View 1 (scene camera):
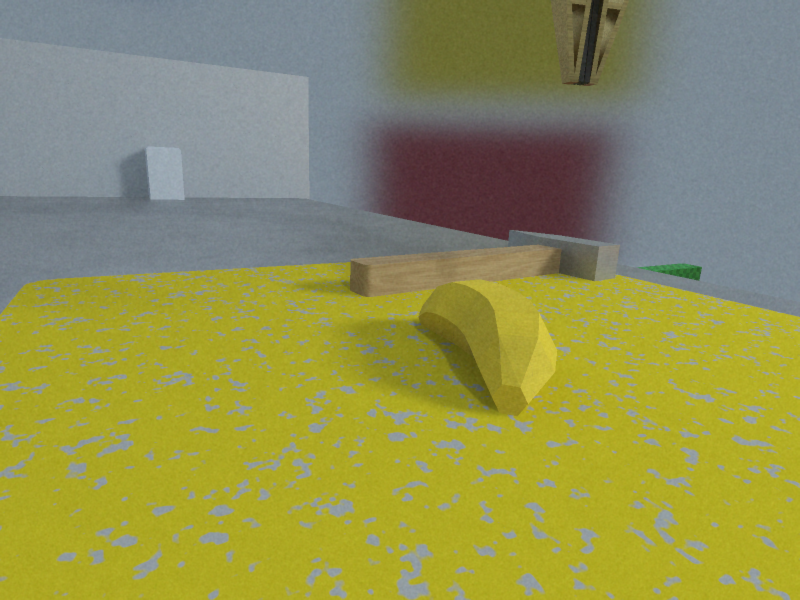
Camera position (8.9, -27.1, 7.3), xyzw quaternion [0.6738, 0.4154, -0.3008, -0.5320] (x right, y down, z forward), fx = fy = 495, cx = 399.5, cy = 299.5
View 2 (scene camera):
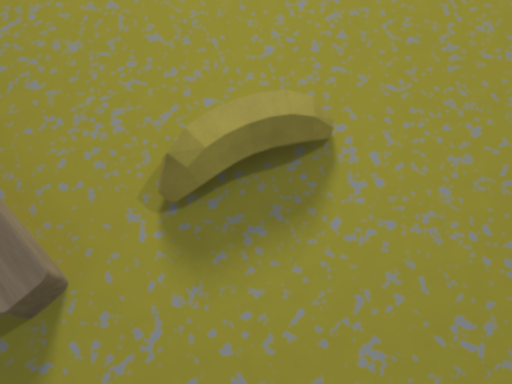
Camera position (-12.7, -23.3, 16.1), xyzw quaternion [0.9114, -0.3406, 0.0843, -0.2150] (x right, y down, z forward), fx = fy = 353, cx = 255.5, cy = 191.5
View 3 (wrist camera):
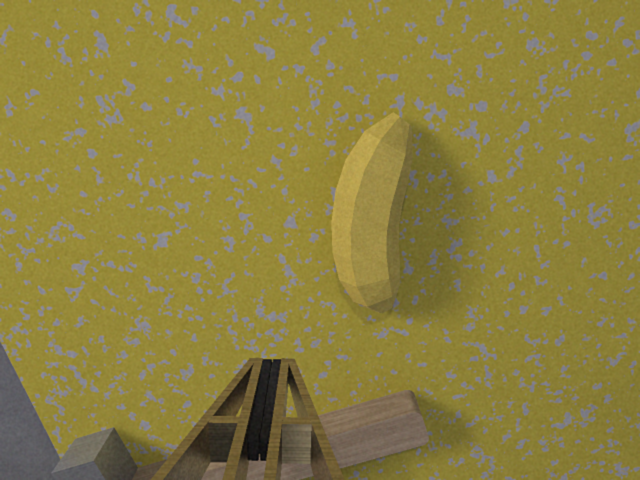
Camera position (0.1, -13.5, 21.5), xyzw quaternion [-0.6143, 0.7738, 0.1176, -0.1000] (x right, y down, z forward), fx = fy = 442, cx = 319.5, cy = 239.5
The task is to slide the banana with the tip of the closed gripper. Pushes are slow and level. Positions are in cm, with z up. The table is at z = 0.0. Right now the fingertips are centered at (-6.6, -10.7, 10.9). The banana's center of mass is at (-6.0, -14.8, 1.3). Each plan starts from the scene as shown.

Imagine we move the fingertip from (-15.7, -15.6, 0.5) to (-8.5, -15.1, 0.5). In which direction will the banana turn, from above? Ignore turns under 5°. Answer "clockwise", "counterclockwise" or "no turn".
no turn

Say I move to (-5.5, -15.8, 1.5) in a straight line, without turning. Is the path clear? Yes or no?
No

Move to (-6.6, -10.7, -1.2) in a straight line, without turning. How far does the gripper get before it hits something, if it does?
About 10.9 cm

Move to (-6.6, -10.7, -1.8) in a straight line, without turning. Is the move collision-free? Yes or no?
No
